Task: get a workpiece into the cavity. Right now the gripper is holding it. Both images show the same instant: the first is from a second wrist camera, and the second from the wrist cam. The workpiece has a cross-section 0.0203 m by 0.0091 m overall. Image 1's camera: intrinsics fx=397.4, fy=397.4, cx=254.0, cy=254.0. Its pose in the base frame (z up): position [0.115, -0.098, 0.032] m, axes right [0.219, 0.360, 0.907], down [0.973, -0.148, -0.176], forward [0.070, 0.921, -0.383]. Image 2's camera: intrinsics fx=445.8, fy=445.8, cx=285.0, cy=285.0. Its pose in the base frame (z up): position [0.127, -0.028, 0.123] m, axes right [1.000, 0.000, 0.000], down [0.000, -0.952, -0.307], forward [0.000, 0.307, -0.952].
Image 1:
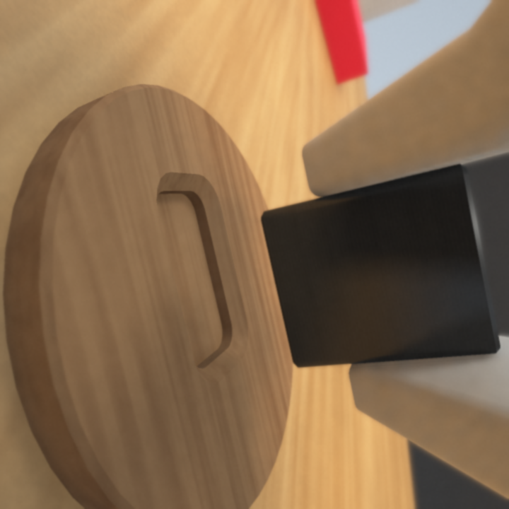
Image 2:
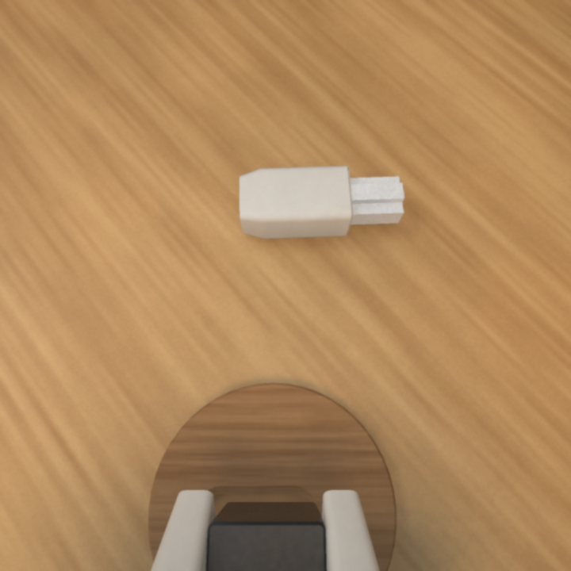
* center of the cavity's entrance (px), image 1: [209, 273]
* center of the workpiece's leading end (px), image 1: [286, 284]
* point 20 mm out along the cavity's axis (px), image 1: [353, 246]
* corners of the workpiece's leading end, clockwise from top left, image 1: [259, 215], [279, 212], [308, 343], [293, 366]
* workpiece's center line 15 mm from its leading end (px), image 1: [404, 266]
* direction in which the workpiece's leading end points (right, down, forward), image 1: [-0.91, 0.18, 0.38]
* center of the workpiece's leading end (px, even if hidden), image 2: [270, 524]
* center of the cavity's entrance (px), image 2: [257, 524]
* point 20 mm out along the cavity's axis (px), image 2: [250, 545]
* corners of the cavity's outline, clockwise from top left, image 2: [207, 494], [307, 494], [308, 555], [204, 555]
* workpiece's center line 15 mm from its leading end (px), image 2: [268, 541]
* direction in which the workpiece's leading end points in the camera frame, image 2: [0.00, 0.31, 0.95]
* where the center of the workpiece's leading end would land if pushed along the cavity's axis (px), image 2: [272, 516]
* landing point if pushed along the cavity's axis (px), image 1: [220, 295]
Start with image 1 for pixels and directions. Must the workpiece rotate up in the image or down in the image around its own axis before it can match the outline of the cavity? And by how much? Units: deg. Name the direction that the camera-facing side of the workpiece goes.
0.0 deg
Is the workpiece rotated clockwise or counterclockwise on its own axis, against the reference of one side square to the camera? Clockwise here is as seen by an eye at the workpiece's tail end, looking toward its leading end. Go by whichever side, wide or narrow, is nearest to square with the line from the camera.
counterclockwise
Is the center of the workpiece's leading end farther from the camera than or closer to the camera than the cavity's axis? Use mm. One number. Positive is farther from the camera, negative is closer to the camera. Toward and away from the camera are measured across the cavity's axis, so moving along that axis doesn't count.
2.3
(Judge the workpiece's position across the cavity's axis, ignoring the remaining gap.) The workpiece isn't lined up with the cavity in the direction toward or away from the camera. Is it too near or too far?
Too far
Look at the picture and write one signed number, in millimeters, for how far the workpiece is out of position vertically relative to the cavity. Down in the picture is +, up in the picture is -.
+3.3 mm
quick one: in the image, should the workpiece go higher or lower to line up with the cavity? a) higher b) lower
a
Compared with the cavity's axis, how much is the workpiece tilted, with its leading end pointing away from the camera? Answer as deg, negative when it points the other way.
0.0
